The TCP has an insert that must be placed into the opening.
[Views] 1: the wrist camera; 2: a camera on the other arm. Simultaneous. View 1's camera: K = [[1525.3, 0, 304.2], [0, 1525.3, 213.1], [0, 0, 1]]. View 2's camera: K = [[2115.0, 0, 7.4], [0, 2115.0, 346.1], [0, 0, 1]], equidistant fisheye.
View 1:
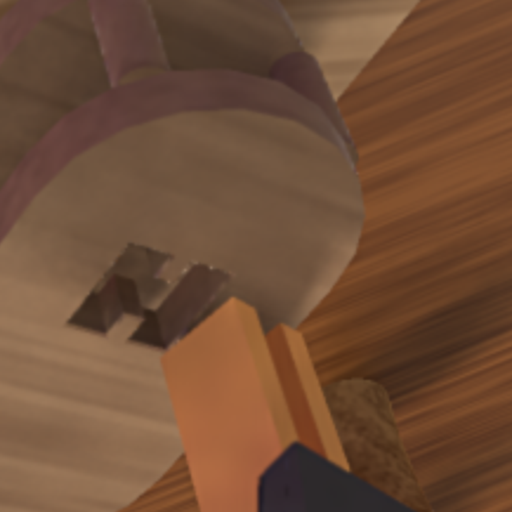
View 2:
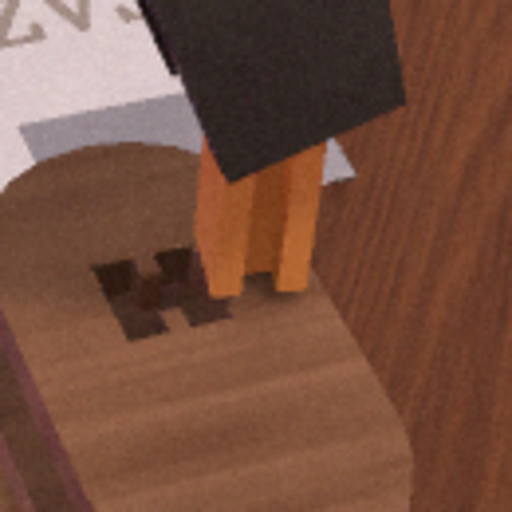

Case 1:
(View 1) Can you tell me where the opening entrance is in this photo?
(149, 300)

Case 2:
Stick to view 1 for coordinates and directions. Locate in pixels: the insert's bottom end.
(230, 343)

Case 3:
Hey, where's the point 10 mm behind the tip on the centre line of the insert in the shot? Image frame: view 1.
(257, 430)

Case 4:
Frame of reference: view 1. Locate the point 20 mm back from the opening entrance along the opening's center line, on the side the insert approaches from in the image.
(199, 484)

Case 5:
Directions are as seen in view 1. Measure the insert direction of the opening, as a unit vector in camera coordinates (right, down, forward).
[-0.27, -0.69, 0.68]

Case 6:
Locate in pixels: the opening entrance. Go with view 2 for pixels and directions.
(161, 290)

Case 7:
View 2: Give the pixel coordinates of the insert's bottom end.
(249, 262)

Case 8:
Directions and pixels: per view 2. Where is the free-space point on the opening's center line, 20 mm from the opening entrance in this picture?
(173, 134)

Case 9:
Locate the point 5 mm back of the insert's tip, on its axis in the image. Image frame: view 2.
(253, 224)

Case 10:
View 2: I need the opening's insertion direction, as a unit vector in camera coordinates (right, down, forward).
[-0.01, 0.69, 0.73]

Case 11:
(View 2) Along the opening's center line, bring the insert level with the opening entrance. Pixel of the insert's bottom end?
(247, 275)

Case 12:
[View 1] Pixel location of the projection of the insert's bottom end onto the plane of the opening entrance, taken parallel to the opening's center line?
(225, 328)

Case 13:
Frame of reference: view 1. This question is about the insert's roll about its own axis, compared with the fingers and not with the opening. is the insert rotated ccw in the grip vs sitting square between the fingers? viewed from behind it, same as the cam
no

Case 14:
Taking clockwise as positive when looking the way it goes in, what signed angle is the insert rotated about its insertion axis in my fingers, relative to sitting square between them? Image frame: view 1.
9°

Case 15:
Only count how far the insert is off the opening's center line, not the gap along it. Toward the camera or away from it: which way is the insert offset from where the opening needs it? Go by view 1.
Away

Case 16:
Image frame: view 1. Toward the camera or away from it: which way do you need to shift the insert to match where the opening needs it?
Toward

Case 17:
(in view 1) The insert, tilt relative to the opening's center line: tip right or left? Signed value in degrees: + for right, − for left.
0

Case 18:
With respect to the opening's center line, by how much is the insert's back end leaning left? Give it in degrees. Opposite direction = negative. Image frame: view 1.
0

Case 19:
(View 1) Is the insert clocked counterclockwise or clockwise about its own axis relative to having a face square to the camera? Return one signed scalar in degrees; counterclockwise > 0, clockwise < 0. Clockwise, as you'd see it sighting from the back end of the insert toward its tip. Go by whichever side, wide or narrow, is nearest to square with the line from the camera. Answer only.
33

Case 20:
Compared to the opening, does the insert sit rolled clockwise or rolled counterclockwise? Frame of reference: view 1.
Clockwise

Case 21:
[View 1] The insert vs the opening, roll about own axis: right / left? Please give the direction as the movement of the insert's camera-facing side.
Right

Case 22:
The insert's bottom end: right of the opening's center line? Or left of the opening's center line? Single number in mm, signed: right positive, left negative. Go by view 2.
8

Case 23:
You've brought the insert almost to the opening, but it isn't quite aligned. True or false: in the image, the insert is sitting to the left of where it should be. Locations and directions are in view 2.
False
